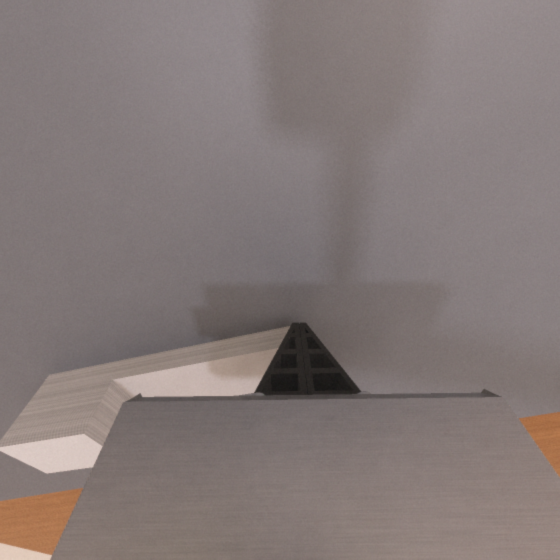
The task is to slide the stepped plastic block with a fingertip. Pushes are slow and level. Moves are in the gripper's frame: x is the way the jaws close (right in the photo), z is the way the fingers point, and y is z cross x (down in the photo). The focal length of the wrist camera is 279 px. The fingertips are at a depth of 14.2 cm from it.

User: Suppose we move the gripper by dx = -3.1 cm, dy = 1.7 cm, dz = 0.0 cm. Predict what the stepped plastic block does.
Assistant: It slides along with almost no turn.
